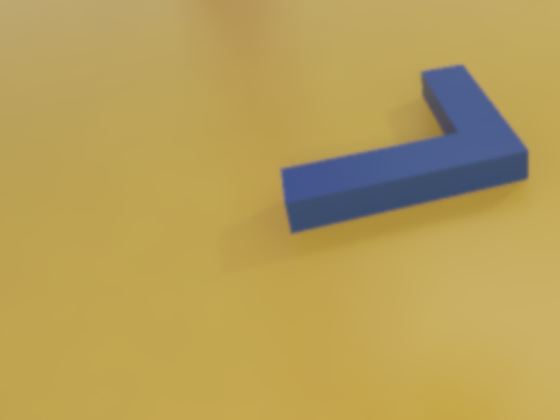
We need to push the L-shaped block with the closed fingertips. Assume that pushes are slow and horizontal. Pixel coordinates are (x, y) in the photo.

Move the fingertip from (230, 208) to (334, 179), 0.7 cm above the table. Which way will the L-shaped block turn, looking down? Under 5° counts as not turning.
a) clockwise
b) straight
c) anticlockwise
b
